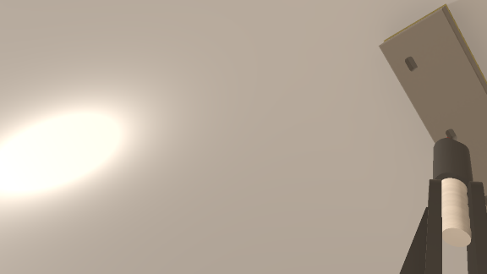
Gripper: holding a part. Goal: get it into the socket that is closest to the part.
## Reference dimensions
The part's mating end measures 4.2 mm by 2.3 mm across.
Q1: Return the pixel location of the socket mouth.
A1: x=451, y=135
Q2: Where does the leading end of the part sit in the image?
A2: x=450, y=141
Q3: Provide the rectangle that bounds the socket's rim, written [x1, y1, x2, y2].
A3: [445, 128, 457, 142]
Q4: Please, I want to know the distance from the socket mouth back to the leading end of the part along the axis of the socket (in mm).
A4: 17.3
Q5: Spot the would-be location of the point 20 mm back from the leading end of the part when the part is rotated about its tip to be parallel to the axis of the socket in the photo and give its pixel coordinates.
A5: x=445, y=167
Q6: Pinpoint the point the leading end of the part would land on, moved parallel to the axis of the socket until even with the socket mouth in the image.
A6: x=454, y=124
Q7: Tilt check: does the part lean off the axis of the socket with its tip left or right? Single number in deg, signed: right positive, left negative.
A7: -7
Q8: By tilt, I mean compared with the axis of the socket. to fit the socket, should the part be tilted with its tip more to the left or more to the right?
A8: right
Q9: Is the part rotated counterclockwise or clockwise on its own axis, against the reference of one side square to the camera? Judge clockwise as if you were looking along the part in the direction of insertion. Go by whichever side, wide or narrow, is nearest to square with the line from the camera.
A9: Clockwise
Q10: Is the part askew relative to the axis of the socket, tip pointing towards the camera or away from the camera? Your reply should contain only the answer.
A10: Towards
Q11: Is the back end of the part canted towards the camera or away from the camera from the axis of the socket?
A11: Away
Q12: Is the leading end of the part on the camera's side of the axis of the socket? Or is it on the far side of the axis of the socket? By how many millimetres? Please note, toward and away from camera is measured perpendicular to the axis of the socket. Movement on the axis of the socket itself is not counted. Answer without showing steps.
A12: 4.0 mm to the camera's side
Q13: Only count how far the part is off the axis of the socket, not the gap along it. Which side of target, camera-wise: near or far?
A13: Near.
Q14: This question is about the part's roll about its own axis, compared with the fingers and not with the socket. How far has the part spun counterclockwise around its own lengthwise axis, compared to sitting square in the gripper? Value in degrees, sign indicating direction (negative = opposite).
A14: -24
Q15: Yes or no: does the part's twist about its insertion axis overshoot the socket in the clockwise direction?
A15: No
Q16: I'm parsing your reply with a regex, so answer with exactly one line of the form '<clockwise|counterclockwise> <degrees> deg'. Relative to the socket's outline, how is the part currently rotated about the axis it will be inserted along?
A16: counterclockwise 33 deg
